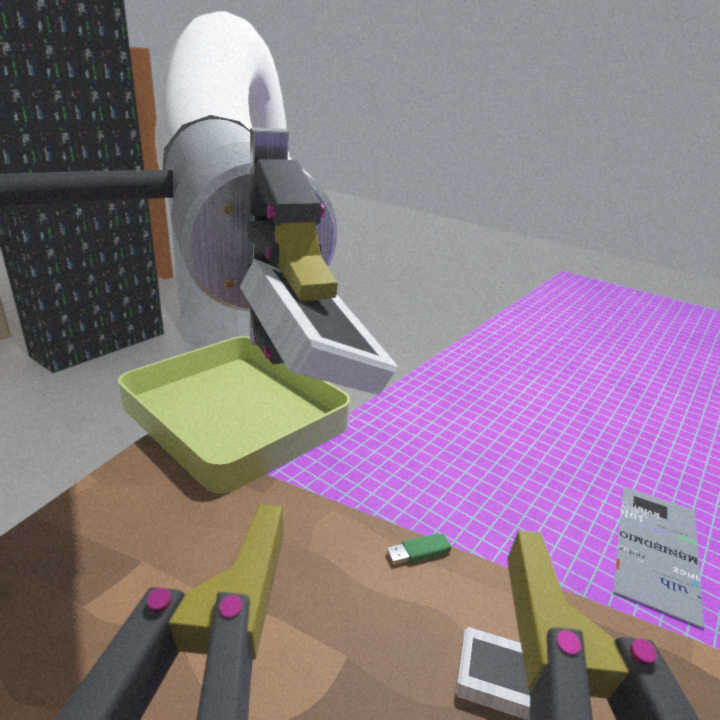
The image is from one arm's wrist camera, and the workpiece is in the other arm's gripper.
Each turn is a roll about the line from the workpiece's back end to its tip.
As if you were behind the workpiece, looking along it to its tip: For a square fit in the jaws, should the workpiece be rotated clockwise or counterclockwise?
Clockwise

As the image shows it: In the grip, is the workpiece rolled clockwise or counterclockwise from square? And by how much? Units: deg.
Clockwise, 27°
